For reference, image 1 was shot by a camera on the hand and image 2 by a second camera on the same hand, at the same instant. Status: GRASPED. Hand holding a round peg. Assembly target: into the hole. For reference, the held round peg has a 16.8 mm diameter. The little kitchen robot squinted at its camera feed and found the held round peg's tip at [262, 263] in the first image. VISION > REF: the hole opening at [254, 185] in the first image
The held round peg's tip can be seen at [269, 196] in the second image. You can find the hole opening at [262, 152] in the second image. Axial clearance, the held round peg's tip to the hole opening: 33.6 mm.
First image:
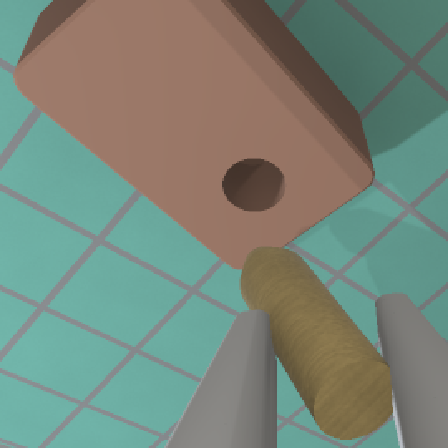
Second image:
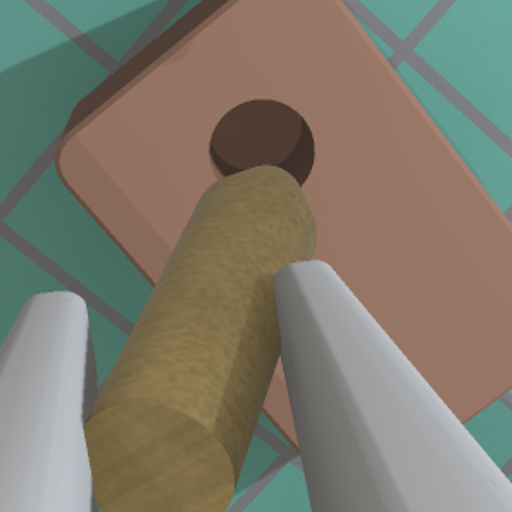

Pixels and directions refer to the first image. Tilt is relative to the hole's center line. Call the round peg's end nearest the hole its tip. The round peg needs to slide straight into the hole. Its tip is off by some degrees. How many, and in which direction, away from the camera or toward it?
14 degrees, away from the camera.

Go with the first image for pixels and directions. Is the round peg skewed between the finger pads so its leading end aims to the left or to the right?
Left

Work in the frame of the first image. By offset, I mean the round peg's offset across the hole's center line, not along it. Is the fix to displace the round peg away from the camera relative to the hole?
No

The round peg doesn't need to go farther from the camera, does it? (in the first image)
No, it doesn't.
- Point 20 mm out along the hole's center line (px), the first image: [256, 228]
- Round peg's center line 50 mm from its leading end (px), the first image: [334, 367]
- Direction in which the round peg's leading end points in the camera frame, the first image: [-0.40, -0.45, 0.80]
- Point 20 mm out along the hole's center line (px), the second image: [269, 179]
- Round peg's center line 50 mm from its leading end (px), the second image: [182, 402]
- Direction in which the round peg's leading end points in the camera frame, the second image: [0.18, -0.51, 0.84]
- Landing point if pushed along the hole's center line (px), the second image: [256, 147]
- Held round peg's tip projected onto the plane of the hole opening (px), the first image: [258, 188]

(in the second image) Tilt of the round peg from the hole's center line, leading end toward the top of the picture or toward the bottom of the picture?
Up

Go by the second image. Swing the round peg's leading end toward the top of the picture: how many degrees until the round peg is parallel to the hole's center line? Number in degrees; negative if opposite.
-13
